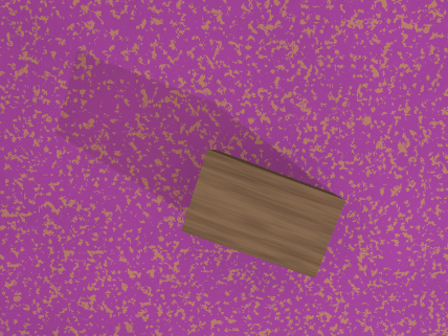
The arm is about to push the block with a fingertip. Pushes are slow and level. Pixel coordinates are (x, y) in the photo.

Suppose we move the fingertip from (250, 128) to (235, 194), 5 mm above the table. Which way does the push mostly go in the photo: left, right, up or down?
down

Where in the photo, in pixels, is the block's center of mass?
(263, 210)

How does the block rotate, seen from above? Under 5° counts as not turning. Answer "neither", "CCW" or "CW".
CCW
